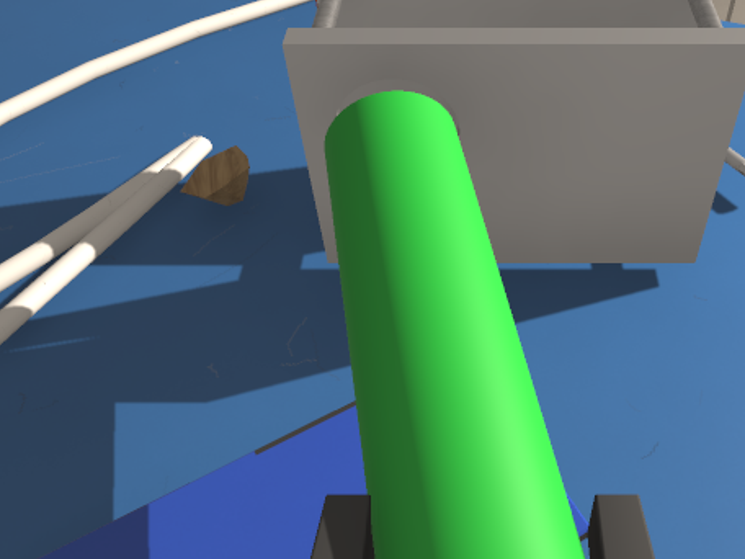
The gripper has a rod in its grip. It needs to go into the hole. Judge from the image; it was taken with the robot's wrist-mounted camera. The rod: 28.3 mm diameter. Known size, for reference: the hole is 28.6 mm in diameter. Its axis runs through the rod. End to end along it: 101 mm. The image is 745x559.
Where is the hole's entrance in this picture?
(397, 130)
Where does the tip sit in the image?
(391, 143)
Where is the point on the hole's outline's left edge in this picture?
(335, 121)
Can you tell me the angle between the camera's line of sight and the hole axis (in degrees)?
39°
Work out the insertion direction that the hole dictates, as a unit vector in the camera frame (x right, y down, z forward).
[0.00, -0.69, 0.72]
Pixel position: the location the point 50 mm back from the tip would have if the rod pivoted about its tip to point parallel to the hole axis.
(365, 334)
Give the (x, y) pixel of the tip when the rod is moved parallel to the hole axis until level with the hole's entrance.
(395, 110)
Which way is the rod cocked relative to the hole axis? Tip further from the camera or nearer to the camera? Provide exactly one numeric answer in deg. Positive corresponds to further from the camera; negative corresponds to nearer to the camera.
-1
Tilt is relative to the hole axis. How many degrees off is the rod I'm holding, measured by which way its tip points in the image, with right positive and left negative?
-13°
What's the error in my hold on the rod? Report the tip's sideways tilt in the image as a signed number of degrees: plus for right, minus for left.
-13°
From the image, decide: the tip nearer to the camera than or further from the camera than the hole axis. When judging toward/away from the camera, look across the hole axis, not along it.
Nearer
